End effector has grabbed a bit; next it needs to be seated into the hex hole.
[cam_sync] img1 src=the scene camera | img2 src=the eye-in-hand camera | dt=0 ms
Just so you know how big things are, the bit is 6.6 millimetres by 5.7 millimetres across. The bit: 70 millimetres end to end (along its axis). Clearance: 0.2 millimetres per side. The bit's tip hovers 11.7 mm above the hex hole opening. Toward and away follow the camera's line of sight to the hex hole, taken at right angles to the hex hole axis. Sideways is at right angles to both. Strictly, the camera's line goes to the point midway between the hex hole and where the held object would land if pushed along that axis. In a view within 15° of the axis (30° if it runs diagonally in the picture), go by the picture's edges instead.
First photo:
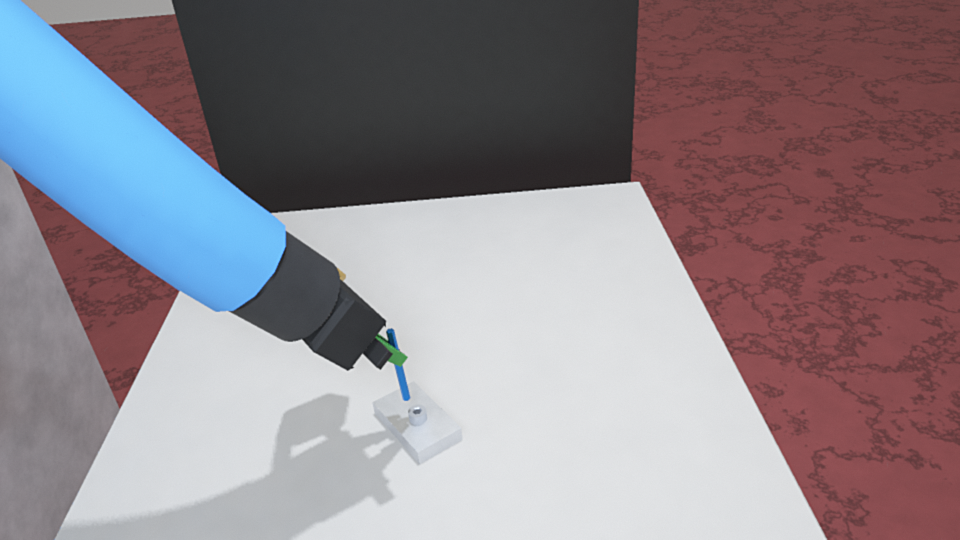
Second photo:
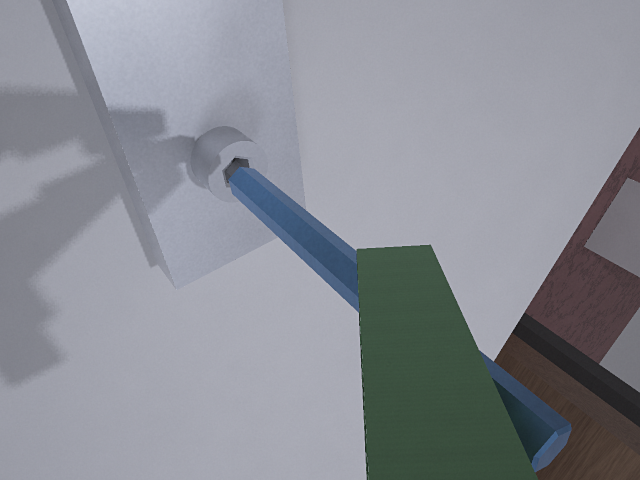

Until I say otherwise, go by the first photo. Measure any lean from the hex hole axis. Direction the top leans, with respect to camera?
Away from the camera.
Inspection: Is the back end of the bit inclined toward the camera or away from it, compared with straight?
The back end is inclined 2° away from the camera.
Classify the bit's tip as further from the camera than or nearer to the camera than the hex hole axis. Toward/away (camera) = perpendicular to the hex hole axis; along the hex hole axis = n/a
Further
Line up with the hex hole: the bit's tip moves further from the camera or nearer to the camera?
Nearer
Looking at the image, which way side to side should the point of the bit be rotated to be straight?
Left
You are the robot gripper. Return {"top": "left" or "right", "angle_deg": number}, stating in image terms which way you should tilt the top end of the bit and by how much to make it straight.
{"top": "right", "angle_deg": 3}
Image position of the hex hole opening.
[417, 410]
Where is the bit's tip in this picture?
[406, 398]
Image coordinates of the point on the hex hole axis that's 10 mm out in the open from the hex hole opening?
[415, 401]
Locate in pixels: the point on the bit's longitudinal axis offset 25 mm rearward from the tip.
[400, 375]
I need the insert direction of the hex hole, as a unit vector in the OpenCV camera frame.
[0.07, 0.84, 0.54]
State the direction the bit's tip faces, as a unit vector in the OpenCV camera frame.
[0.13, 0.85, 0.52]
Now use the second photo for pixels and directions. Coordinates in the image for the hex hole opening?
[239, 172]
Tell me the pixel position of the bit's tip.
[242, 180]
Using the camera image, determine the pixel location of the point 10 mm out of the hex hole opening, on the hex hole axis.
[262, 192]
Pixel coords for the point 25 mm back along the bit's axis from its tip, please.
[311, 240]
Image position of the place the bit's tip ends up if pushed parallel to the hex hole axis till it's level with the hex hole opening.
[214, 156]
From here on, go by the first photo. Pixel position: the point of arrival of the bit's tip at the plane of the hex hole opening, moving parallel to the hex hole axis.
[408, 409]
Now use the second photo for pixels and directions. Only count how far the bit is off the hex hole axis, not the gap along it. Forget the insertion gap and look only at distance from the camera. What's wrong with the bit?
Too close to the camera.
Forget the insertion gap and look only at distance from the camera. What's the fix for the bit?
Move it away from the camera.
